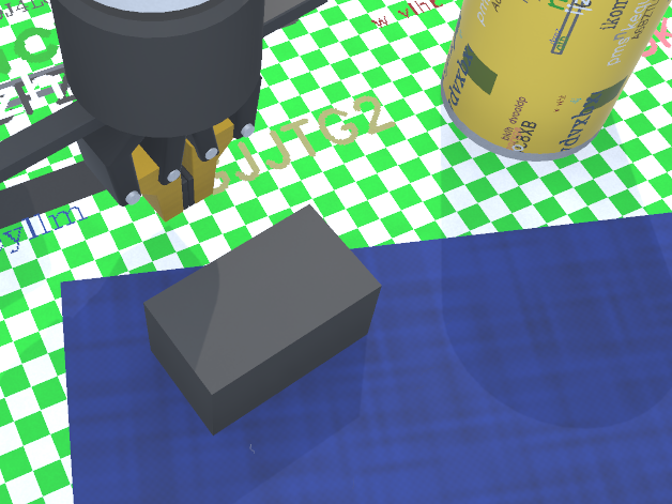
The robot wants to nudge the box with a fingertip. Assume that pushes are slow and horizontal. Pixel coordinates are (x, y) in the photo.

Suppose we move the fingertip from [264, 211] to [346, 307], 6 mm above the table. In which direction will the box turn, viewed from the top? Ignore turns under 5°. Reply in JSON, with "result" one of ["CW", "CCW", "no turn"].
{"result": "CW"}
